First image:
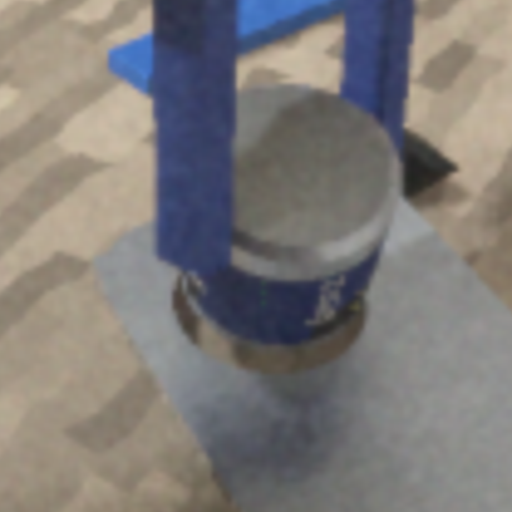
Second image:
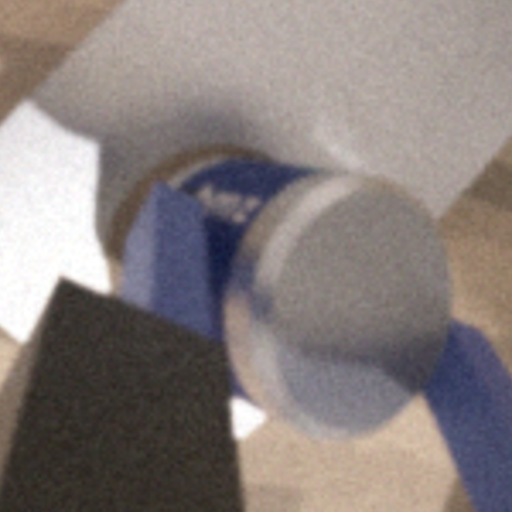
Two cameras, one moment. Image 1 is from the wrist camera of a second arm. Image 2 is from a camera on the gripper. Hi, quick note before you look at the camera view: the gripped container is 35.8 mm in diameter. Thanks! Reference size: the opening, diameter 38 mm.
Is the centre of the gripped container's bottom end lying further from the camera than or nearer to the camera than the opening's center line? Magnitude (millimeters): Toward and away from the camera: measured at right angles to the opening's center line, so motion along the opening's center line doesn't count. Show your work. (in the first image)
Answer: The first image: leading end at (274, 272), opening at (270, 299)
The second image: leading end at (218, 265), opening at (214, 253)
Let g be the gap along the axis, d the offset away from the first image's camera, and s the offset to the right in the first image
s ≈ 0.3 mm
In the first image it looks 5.4 mm out along the axis: 0.71 g + 0.71 d = 5.4
In the second image it looks -0.8 mm across the axis (right is positive): -0.87 d + 0.5 s = -0.8
Solving: g = 6.5 mm, d = 1.1 mm
So: 1.1 mm further

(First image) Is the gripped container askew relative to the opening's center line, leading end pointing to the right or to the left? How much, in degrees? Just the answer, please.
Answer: 3° left

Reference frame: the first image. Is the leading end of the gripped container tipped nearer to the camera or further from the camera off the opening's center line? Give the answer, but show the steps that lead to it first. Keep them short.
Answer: If it were straight, the gripped container would be seen about 46° from end-on
It's seen about 29° from end-on
Its back end leans 46 - 29 = 17° nearer to the camera, so its leading end points further from the camera
So: Further
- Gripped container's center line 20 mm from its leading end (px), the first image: (284, 217)
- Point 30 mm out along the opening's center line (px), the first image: (281, 179)
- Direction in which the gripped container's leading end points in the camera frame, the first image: [-0.08, 0.46, 0.88]
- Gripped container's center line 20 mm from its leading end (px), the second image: (290, 286)
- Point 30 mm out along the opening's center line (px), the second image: (272, 314)
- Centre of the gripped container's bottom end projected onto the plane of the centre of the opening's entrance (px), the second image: (207, 253)
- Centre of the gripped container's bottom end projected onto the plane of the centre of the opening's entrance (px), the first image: (272, 295)
